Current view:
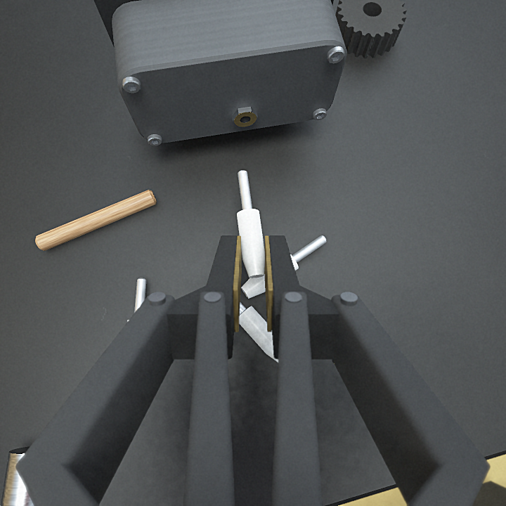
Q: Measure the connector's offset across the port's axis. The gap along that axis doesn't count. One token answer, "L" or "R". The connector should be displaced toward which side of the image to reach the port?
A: R
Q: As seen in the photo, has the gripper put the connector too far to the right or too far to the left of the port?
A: It has put it too far to the left.
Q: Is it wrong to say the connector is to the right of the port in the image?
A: Yes
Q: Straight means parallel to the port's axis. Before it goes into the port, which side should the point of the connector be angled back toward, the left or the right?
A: It should be angled back toward the left.
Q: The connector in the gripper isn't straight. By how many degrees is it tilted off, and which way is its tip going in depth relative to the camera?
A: 2°, tip toward the camera
